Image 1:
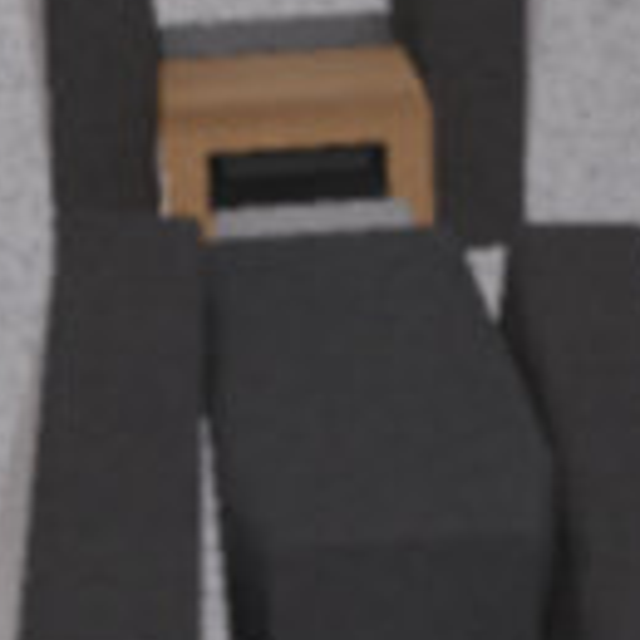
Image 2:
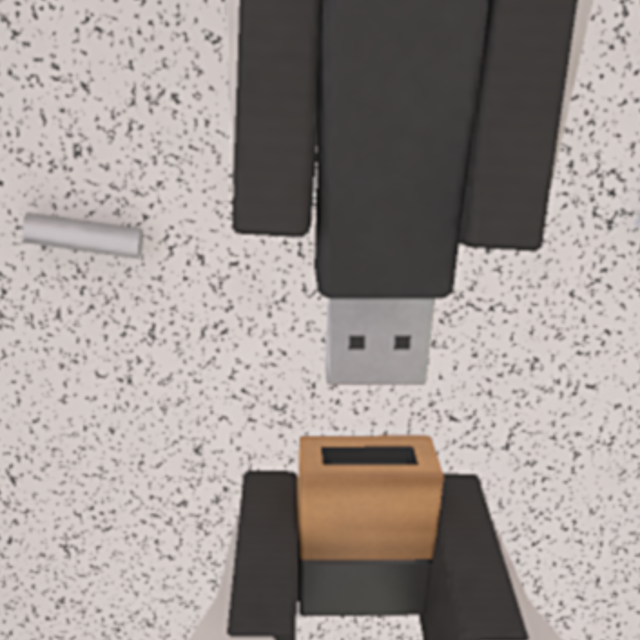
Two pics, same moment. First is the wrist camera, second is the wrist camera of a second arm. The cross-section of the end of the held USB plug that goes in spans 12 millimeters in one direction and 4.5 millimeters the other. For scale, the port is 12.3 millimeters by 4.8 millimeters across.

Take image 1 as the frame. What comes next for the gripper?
It's lined up and straight, so slide it straight in.

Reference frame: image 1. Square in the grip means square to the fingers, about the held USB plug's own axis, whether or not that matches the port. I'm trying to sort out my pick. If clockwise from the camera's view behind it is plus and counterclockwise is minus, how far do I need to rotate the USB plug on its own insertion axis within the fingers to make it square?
5°
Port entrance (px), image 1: (298, 179)
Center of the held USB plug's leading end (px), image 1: (312, 238)
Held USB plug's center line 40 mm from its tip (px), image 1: (387, 549)
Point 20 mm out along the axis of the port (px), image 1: (325, 289)
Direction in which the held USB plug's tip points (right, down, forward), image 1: [-0.04, -0.31, 0.95]
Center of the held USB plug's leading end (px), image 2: (374, 377)
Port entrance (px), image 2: (368, 455)
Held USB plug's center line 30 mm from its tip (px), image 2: (392, 116)
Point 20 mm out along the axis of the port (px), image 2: (379, 310)
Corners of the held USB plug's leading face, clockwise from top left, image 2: (324, 369), (420, 369), (426, 386), (326, 386)
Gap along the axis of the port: 11.2 mm
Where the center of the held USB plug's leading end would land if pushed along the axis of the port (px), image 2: (368, 455)
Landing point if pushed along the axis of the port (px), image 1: (298, 180)
